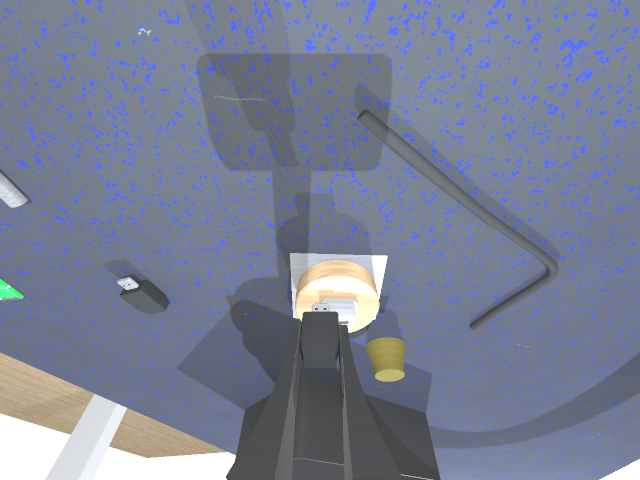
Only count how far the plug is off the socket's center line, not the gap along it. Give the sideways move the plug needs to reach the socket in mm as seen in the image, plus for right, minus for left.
+9 mm
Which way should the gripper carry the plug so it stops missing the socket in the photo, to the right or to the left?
It should carry it to the right.
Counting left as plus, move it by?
-9 mm
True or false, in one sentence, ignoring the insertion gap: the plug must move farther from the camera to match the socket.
True, it must move farther from the camera.
